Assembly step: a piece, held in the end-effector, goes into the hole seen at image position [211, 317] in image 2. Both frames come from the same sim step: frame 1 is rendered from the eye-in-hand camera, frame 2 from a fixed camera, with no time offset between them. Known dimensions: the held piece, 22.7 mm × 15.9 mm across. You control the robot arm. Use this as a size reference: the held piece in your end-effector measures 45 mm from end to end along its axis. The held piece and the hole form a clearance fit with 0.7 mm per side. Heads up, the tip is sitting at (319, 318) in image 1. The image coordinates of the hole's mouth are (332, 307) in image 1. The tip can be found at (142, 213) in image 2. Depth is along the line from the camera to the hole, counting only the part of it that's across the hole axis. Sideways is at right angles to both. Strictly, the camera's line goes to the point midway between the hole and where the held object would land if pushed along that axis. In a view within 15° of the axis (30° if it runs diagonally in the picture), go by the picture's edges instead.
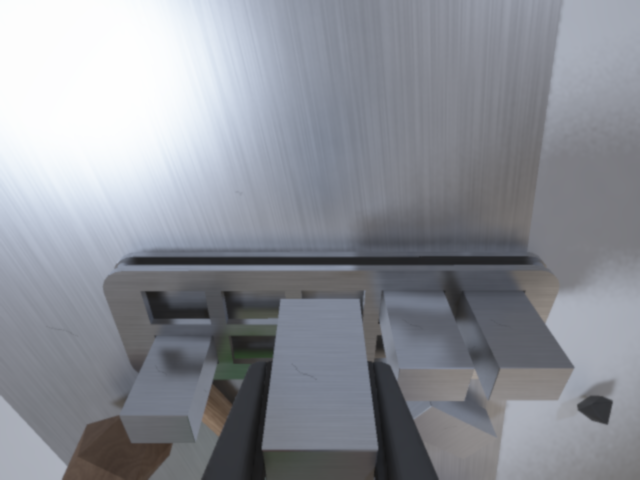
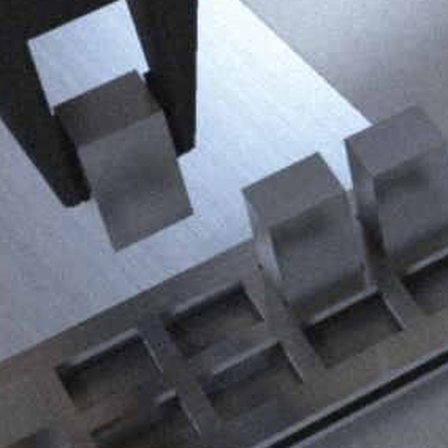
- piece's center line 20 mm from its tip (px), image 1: (319, 373)
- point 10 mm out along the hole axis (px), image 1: (333, 326)
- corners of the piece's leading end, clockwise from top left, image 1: (280, 298), (359, 298), (356, 337), (283, 337)
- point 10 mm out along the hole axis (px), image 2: (205, 296)
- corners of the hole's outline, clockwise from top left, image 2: (157, 315), (238, 275), (266, 319), (184, 361)
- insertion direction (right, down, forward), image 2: [0.00, 0.61, 0.79]
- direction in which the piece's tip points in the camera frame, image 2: [0.00, 0.60, 0.80]
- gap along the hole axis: 28 mm
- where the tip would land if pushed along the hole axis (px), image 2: (162, 273)
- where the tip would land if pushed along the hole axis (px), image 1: (319, 264)

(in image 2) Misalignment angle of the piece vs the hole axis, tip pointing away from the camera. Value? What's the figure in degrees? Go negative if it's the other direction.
0

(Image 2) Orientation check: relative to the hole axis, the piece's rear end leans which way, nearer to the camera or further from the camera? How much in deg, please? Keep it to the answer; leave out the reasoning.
0 degrees

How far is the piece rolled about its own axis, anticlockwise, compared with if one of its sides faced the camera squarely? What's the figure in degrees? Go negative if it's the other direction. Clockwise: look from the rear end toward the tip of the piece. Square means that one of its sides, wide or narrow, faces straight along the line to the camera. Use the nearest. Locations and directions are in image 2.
10

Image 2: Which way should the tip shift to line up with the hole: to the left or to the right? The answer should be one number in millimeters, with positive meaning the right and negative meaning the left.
9

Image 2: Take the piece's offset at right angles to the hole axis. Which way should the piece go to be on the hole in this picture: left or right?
right

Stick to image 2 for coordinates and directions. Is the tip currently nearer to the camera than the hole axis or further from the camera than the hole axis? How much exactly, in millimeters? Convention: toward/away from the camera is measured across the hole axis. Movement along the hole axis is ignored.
19 mm further

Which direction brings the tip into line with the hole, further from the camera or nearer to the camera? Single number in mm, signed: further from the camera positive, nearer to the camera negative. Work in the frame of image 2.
-19
